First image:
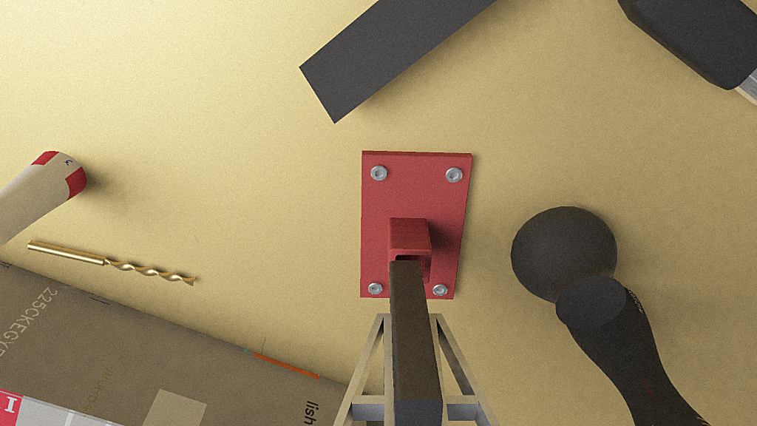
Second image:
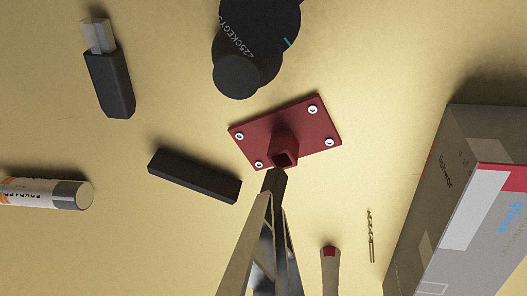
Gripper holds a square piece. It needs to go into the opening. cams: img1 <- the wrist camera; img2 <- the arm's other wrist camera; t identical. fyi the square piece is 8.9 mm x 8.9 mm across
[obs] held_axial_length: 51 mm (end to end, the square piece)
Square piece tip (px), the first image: (404, 273)
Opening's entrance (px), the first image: (409, 267)
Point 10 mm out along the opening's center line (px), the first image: (411, 288)
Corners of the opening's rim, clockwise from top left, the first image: (395, 254), (426, 255), (423, 279), (394, 279)
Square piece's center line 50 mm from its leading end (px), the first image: (418, 414)
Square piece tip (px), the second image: (277, 173)
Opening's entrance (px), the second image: (281, 160)
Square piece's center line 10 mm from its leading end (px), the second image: (273, 187)
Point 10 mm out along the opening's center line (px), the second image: (279, 173)
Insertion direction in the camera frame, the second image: [0.15, -0.62, 0.77]
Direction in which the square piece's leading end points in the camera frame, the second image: [0.23, -0.64, 0.73]
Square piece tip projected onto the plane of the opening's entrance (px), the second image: (279, 165)
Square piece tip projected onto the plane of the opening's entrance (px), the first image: (403, 259)
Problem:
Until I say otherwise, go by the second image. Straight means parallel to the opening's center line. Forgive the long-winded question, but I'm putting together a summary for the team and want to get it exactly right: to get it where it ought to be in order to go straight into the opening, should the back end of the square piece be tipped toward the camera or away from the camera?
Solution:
Toward
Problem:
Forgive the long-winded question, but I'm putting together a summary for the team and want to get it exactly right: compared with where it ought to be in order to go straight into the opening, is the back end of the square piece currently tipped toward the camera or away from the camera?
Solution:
Away
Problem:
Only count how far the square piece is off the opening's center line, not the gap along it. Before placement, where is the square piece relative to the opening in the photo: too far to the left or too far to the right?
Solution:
It's too far to the left.
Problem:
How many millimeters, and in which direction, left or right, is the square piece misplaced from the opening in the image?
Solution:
1.1 mm, left
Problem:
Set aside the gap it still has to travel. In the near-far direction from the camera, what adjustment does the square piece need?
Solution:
Move it nearer the camera.
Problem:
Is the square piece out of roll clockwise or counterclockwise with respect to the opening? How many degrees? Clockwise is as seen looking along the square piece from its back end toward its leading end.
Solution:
Counterclockwise, 1.7°
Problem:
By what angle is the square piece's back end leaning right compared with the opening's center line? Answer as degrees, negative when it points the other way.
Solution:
-4.4
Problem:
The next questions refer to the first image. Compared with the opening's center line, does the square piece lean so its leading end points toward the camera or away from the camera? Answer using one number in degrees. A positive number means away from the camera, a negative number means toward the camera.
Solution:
5.3
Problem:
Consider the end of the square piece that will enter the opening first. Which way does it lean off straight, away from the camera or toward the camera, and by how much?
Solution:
Away from the camera, 5.3°
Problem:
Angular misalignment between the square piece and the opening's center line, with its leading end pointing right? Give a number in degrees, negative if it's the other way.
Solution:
-0.7
